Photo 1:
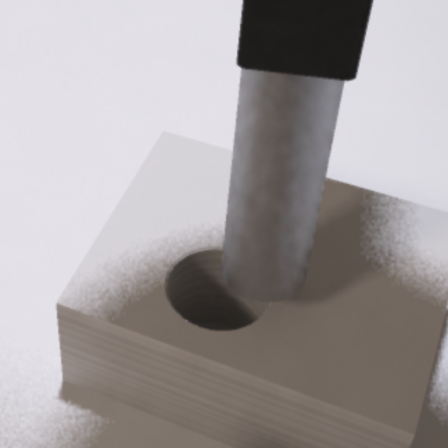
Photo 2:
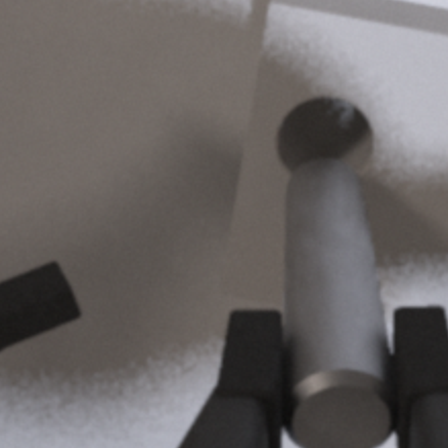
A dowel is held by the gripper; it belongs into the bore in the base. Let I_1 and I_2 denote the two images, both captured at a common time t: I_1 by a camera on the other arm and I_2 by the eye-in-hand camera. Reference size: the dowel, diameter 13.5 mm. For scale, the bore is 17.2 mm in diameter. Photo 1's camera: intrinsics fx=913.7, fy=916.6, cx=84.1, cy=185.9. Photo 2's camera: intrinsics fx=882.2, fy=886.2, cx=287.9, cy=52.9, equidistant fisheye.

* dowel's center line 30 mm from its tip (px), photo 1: x=284, y=130
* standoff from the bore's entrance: 5 mm
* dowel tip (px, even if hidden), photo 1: x=262, y=275
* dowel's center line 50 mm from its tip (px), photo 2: x=336, y=356
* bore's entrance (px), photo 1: x=218, y=287
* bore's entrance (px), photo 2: x=325, y=143
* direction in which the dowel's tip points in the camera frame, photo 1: [0.03, 0.73, 0.68]
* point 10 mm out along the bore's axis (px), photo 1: x=223, y=247
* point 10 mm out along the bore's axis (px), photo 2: x=325, y=166

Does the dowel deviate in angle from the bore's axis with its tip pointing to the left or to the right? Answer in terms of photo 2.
left

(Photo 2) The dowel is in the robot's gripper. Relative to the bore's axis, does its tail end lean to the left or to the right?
right
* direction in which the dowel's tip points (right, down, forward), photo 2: [0.01, -0.27, 0.96]

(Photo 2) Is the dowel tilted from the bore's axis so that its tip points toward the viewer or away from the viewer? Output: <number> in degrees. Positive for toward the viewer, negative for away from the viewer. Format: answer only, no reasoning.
-1

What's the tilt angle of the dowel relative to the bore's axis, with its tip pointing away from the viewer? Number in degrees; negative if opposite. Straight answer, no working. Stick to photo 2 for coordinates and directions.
1
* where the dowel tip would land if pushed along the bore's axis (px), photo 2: x=324, y=178

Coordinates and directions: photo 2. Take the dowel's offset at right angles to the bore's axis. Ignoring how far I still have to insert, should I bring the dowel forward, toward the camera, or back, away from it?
I should bring it forward.

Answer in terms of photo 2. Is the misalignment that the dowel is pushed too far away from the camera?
Yes
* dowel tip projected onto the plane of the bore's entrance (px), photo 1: x=259, y=295
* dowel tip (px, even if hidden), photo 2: x=324, y=190

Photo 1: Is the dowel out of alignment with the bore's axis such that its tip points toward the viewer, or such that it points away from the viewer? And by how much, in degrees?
toward, 2°

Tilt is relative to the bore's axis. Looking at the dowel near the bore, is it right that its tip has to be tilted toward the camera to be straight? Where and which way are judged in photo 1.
No
